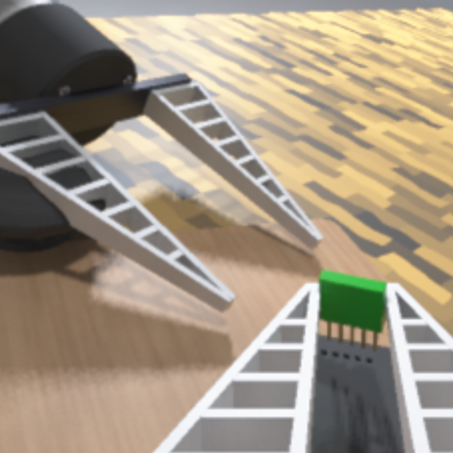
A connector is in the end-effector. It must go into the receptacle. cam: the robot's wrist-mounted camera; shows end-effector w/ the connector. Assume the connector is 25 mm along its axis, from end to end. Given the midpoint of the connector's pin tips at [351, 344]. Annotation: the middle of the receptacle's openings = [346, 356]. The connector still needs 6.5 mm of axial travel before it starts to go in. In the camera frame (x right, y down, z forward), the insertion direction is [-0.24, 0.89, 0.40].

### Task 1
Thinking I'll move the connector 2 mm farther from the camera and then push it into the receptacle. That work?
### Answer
No. Swing the connector's rear end 12° right and 10° farther from the camera, pivoting on its bottom. Turn it 17° counterclockwise, as seen from its rear end. Then make that move, and push it straight in.
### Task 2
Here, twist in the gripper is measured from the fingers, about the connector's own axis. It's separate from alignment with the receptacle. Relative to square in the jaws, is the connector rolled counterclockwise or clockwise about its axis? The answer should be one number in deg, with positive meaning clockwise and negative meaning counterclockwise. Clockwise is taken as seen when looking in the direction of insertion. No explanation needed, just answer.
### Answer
17
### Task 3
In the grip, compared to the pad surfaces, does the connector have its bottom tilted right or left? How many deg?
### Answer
0°
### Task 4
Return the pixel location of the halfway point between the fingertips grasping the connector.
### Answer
[352, 293]
